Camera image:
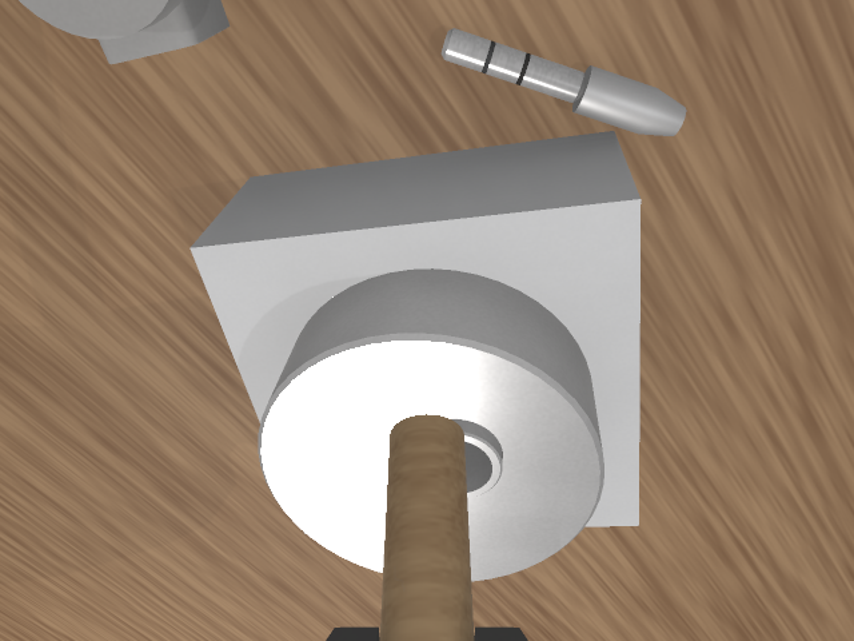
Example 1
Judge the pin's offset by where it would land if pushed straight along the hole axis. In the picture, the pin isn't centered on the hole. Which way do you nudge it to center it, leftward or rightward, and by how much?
Rightward, 6 mm
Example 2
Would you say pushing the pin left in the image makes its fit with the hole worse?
Yes
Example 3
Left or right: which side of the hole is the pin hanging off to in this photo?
left
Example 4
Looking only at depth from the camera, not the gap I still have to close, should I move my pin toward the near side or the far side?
Toward the far side.
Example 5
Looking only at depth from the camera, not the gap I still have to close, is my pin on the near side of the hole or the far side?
It's on the near side.
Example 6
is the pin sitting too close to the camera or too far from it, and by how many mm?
too close to the camera, 9 mm
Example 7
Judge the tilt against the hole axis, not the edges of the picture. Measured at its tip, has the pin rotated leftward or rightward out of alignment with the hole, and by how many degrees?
Leftward, 6.8°
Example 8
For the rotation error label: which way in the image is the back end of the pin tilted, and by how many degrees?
Right, 6.8°
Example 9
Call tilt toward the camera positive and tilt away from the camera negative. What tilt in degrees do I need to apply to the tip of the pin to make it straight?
-10.1°
